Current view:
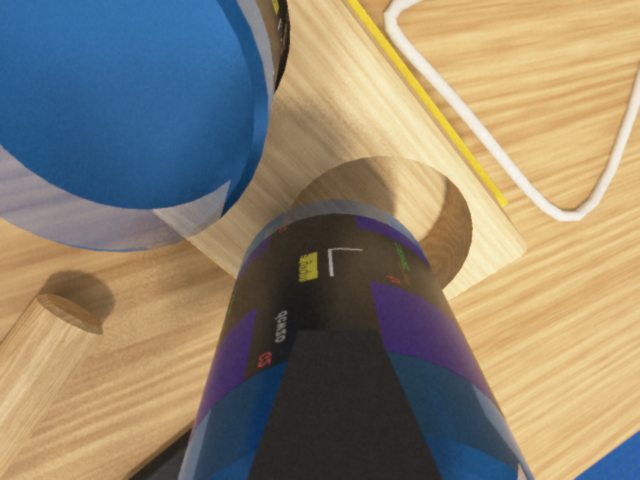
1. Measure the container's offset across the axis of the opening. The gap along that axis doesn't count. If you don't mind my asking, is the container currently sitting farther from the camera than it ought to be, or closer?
farther
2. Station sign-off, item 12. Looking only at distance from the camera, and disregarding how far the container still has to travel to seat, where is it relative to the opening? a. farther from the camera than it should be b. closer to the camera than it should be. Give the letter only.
a
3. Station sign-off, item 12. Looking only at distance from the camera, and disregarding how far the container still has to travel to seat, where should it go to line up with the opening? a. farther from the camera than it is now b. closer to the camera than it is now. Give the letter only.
b
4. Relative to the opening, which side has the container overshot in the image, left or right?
Left
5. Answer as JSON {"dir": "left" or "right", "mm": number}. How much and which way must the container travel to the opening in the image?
{"dir": "right", "mm": 15}
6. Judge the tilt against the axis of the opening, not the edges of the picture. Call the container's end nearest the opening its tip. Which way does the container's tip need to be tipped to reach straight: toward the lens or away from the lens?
Toward the lens, by 10°.
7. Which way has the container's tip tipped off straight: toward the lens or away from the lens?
Away from the lens, by 10°.
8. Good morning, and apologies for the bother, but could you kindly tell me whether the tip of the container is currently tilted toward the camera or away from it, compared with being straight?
Away
